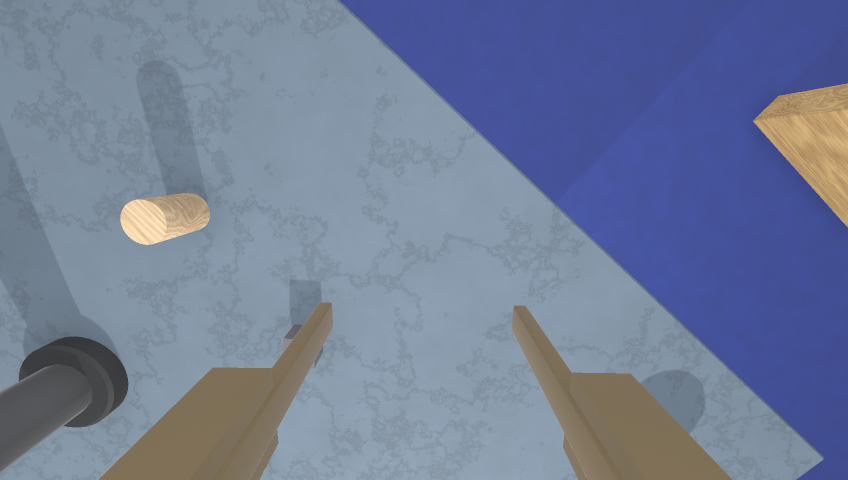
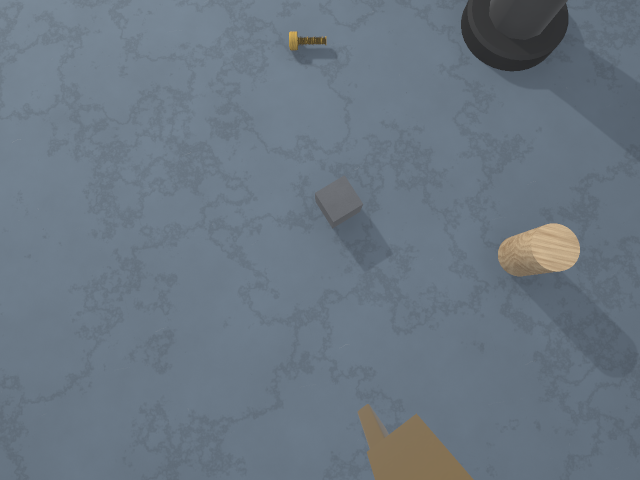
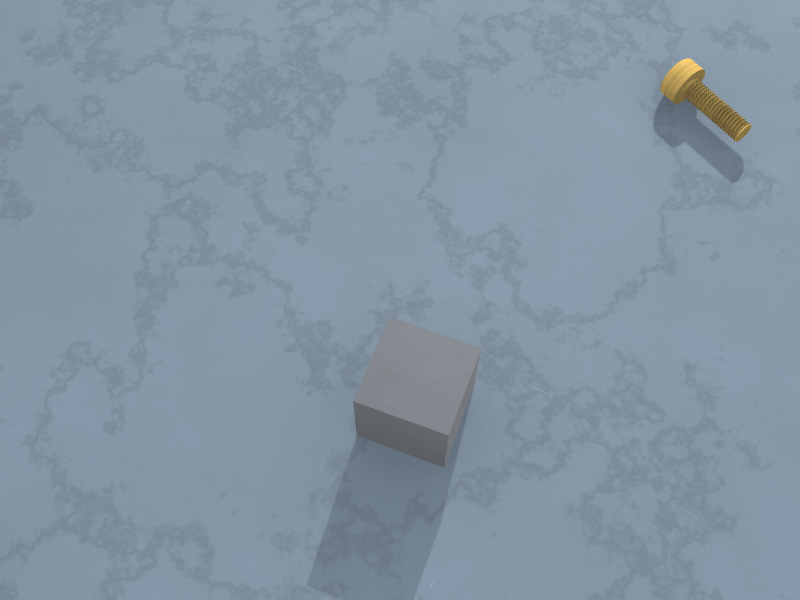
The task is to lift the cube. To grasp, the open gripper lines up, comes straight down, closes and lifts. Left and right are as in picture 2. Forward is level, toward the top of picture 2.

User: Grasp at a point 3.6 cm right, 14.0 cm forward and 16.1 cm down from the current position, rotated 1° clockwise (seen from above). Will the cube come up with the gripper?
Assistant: Yes.
